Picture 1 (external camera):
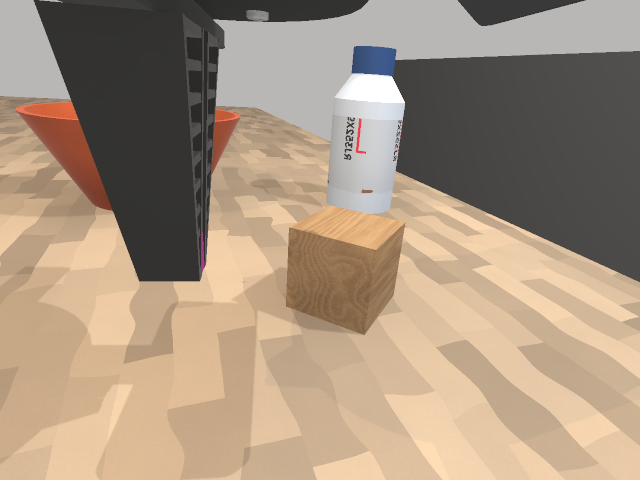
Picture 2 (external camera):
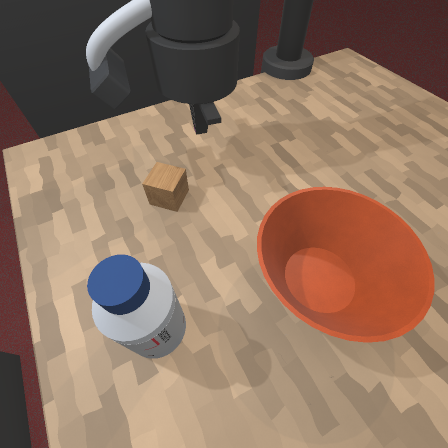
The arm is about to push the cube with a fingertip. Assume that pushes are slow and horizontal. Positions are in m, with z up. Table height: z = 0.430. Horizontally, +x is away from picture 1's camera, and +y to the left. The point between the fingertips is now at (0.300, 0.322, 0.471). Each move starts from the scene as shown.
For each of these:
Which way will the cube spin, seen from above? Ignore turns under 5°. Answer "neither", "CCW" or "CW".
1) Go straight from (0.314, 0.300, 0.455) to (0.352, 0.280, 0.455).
neither
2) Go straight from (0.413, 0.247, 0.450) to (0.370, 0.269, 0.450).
neither
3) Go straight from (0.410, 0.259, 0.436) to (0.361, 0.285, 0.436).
CCW
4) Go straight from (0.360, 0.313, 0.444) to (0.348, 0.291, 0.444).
CCW
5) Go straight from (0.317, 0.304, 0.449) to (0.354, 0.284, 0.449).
CW
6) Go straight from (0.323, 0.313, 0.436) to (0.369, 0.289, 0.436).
CW
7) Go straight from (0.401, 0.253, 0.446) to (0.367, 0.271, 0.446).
neither
